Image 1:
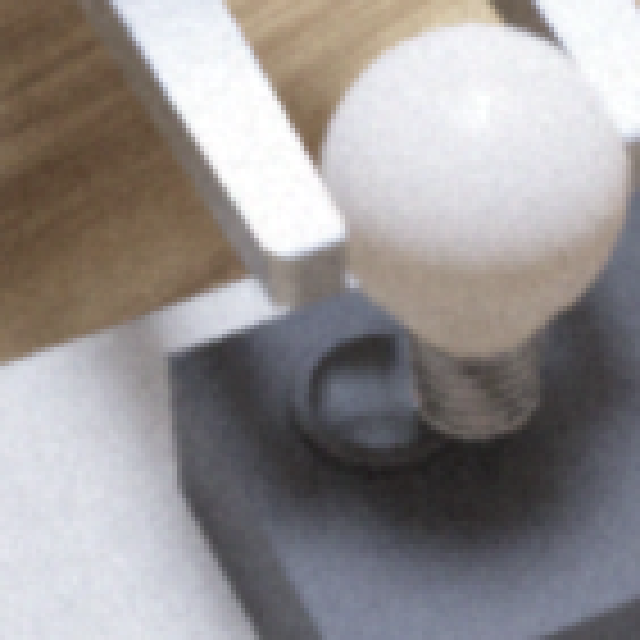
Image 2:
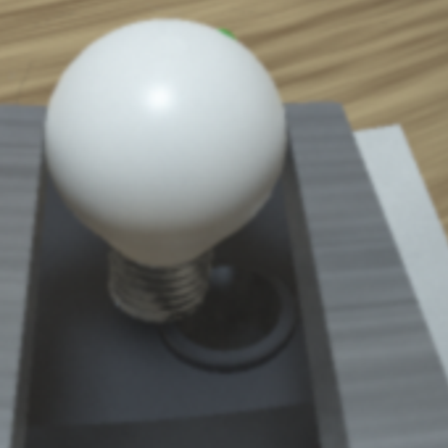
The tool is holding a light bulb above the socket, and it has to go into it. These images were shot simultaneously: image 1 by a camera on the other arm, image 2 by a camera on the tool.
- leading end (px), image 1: (475, 388)
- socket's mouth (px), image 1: (379, 388)
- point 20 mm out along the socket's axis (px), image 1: (382, 259)
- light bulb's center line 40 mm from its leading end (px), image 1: (472, 116)
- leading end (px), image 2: (158, 286)
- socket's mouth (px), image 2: (226, 308)
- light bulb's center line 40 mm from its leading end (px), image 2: (167, 83)
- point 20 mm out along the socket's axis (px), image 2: (228, 218)
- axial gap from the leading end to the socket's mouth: 1 mm
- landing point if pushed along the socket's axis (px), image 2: (159, 288)
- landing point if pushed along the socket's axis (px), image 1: (475, 392)
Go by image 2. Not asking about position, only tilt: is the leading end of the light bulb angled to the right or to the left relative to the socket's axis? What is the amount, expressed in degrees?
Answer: left, 3.2 deg
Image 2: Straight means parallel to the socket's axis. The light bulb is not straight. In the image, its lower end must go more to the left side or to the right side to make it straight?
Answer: right
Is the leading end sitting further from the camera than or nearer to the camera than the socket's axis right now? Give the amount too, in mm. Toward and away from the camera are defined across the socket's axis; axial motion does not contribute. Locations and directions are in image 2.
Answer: further, 4 mm
